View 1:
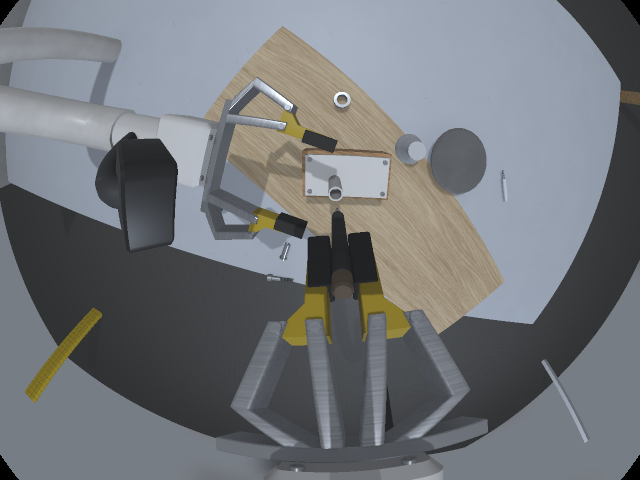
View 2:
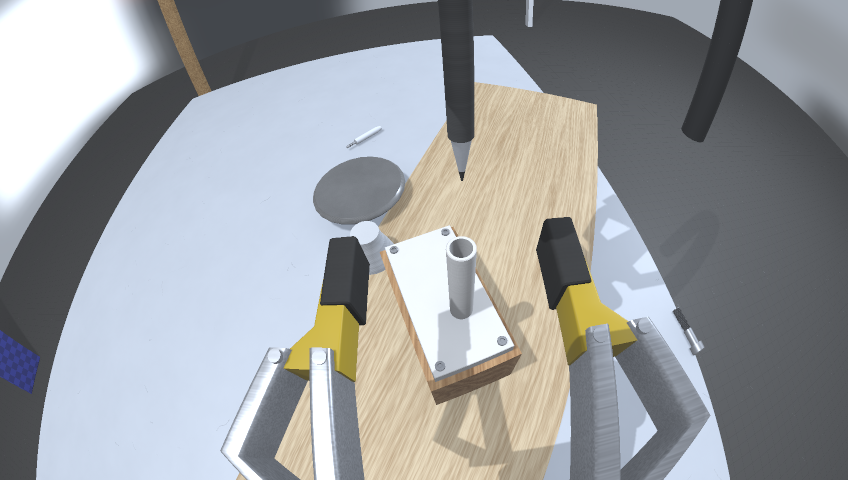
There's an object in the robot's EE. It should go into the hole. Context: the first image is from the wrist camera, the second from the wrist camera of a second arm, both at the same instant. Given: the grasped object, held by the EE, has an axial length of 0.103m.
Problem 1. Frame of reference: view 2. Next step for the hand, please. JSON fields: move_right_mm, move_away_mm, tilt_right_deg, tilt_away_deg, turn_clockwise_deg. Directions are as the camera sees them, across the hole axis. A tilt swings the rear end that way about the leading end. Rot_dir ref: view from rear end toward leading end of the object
{"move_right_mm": -0.7, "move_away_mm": -0.5, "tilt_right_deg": 0, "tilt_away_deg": 0, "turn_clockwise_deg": 0}
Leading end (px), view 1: [337, 208]
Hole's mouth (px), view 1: [335, 194]
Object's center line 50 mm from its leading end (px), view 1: [339, 234]
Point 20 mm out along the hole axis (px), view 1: [336, 199]
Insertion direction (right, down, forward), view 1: [0.04, -0.43, 0.90]
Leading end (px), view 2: [462, 180]
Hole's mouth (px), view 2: [461, 248]
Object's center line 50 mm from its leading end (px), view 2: [457, 44]
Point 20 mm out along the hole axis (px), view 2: [460, 218]
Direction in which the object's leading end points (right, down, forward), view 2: [0.09, 0.62, 0.78]
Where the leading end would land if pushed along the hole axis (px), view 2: [462, 247]
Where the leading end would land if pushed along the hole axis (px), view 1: [335, 195]
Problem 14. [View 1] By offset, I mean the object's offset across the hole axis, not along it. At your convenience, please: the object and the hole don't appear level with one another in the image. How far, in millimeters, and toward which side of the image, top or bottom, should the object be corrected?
Toward the top, 0.9 mm
